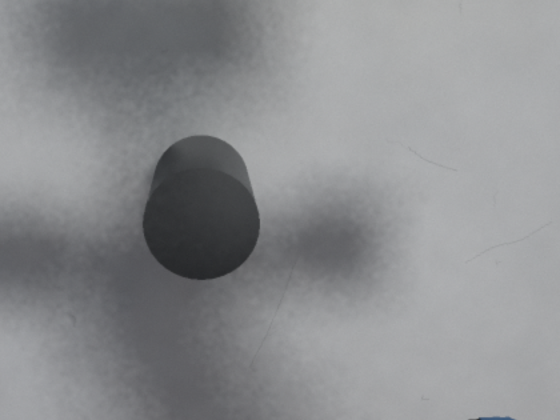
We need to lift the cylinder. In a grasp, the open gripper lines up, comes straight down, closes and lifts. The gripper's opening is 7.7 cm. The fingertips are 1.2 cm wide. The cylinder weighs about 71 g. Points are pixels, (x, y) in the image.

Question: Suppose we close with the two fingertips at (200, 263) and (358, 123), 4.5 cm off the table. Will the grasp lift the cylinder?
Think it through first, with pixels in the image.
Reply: Way in: a finger hits the cylinder at (200, 279).
Answer: No.
